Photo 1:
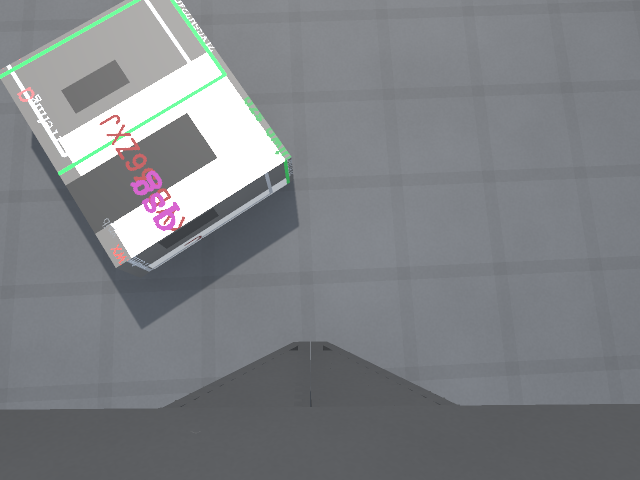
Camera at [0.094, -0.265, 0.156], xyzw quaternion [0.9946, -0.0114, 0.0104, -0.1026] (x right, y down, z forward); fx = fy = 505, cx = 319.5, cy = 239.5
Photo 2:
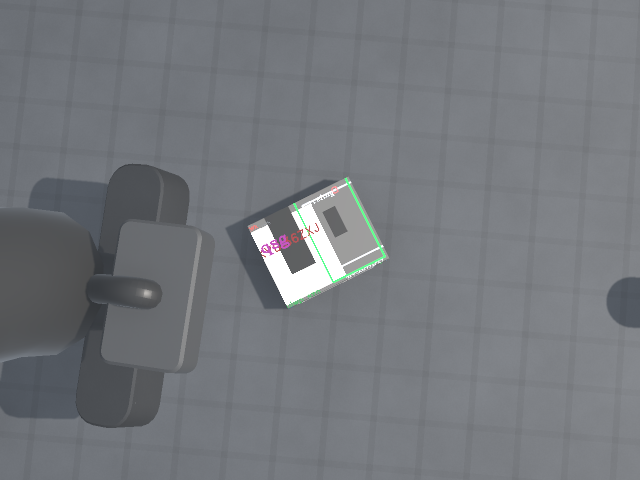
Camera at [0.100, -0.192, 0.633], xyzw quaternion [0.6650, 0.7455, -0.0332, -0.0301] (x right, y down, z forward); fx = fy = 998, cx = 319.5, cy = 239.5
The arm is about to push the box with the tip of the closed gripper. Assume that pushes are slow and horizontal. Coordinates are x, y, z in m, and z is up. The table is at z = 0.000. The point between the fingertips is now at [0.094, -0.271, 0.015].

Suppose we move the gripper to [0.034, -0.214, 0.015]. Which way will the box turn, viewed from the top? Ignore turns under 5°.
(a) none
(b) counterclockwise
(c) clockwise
c

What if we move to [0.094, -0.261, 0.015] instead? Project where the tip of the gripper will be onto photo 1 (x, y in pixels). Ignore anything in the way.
[309, 330]

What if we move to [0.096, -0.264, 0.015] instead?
[317, 342]

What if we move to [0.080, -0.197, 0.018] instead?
[258, 112]
